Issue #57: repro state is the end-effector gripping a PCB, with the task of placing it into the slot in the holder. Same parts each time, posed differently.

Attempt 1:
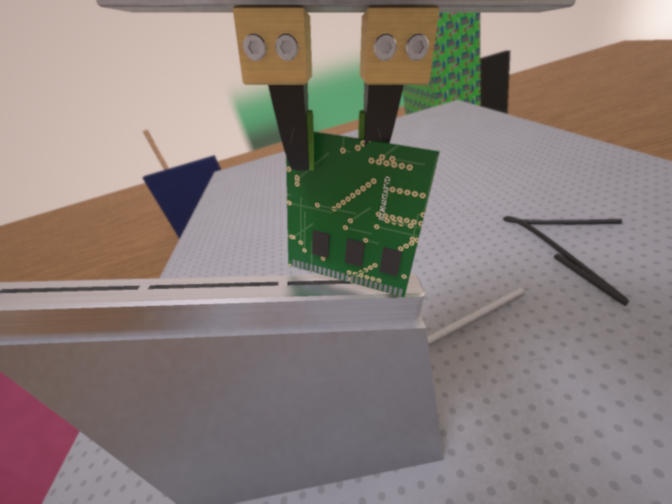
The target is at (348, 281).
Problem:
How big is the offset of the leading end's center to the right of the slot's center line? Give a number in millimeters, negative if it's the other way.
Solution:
-2

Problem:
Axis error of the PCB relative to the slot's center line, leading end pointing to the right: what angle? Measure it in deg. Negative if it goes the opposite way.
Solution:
-2.0

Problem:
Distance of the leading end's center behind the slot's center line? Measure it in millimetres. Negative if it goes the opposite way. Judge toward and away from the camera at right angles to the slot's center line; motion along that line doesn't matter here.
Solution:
-3

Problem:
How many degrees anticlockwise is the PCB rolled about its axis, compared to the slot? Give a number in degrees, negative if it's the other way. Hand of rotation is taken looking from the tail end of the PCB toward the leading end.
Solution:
-24.7
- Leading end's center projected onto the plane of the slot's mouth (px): (343, 285)

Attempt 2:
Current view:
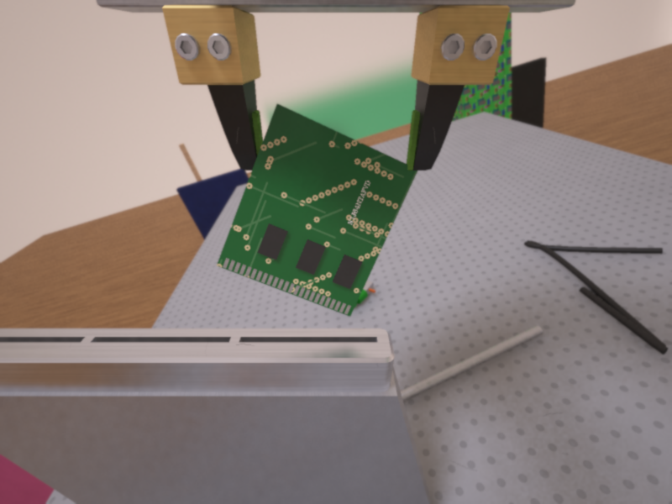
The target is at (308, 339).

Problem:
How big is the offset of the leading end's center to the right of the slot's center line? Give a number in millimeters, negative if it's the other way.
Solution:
-7

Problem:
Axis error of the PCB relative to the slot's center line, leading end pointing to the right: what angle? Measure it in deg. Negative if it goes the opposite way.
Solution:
-26.2

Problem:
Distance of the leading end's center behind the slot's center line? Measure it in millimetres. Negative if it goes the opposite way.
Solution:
6

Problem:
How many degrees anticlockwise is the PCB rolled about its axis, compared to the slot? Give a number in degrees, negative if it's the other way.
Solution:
0.0
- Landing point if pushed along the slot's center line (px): (289, 330)

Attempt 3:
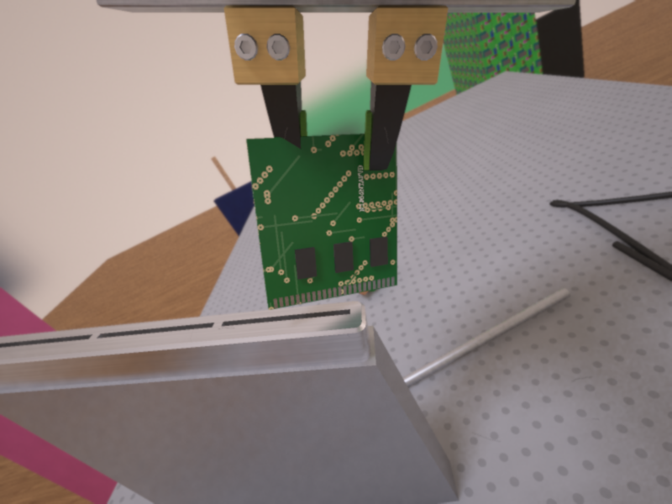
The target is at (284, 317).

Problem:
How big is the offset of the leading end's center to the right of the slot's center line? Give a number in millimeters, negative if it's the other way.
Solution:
21

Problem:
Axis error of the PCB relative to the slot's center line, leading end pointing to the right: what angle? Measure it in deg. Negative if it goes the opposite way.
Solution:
-9.6

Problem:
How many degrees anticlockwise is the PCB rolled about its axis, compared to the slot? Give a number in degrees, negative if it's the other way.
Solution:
22.5
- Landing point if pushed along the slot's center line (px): (339, 309)

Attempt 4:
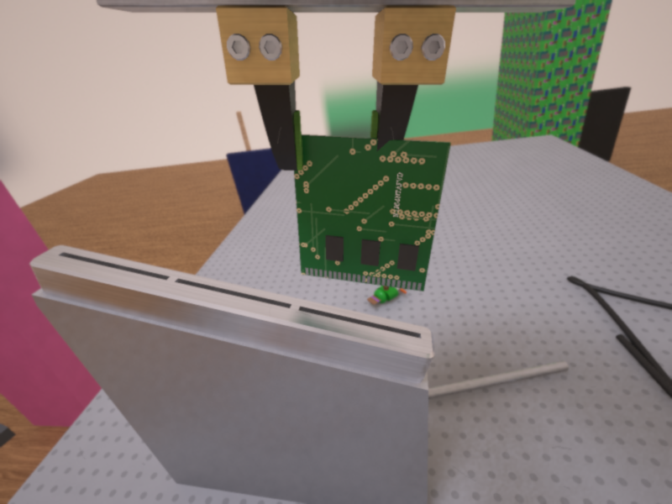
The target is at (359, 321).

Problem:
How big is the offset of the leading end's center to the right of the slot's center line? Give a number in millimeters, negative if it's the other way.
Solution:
-3

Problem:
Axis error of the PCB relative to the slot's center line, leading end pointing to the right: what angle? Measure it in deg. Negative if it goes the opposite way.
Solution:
7.7

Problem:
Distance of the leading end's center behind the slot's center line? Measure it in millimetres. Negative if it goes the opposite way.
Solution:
7

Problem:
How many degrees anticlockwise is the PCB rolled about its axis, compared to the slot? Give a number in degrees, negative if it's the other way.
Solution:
-2.7
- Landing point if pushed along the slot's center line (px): (354, 308)

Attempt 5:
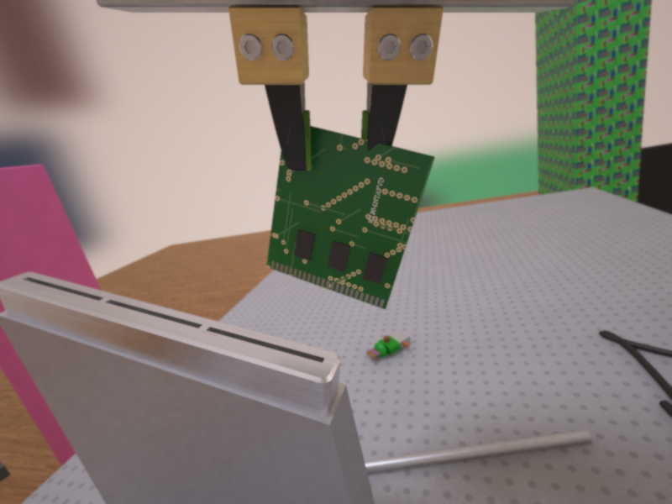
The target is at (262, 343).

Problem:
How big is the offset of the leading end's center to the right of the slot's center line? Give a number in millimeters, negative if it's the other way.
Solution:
24

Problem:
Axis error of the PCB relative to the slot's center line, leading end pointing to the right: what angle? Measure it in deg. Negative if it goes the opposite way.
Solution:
-7.9

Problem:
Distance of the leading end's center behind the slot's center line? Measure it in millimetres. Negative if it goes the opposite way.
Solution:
5

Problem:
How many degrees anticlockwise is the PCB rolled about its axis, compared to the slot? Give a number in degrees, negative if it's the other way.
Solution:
0.1
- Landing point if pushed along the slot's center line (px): (321, 334)

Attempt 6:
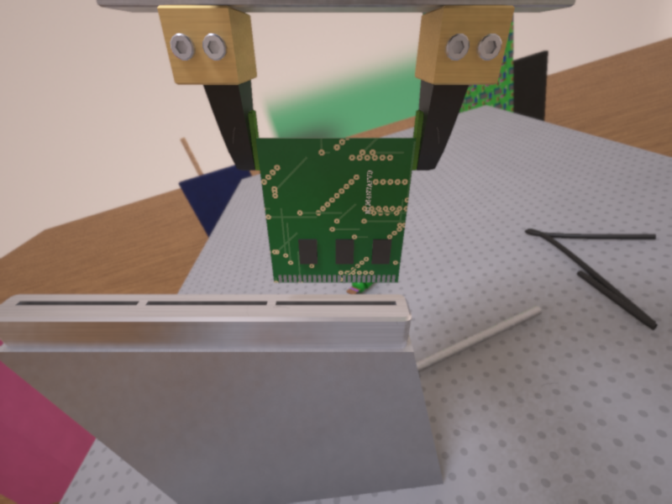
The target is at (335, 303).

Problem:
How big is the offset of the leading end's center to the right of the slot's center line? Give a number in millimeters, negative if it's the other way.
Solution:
0

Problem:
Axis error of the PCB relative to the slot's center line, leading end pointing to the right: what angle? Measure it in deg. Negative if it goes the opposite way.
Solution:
0.0

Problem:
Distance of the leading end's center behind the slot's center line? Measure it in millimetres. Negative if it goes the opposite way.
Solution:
0

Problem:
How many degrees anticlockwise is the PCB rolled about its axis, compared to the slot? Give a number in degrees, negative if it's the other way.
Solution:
0.0
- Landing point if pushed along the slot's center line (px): (335, 303)

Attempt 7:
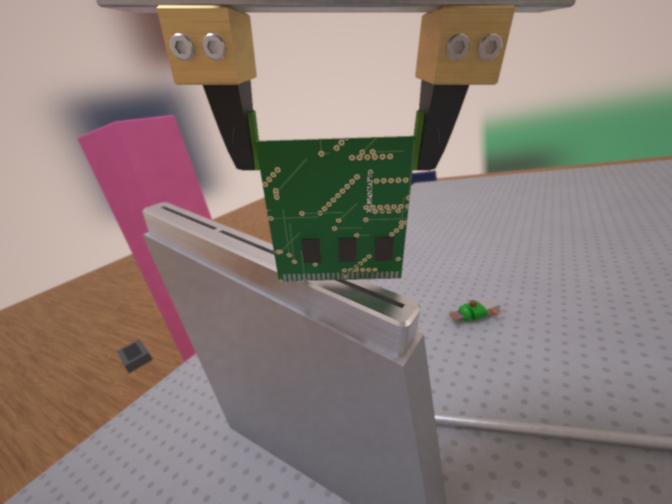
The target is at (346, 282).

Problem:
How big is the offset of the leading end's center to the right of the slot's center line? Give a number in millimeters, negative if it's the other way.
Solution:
-3

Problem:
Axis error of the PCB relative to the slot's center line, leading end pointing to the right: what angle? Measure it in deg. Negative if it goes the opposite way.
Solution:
2.6

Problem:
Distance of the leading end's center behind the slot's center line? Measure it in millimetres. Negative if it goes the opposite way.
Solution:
0

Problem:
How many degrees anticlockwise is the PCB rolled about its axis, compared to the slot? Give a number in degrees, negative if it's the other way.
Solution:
34.5
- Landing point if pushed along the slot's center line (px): (339, 283)

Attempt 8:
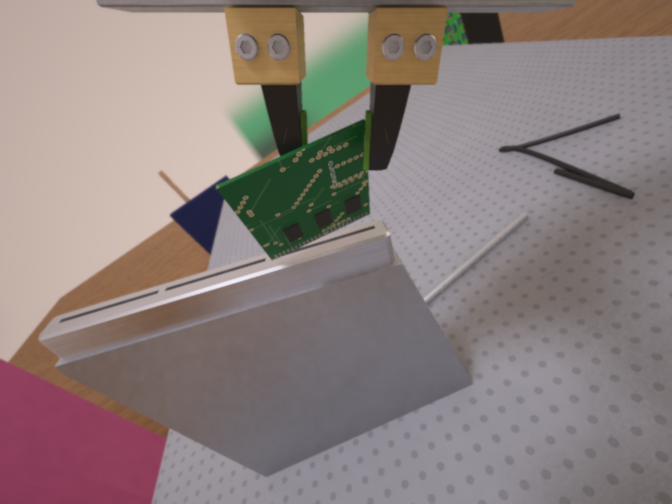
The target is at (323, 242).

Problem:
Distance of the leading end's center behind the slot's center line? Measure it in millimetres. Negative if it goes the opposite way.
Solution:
-3

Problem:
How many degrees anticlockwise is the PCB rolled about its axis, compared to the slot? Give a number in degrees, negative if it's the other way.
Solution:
11.1
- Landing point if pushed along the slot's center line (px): (324, 245)
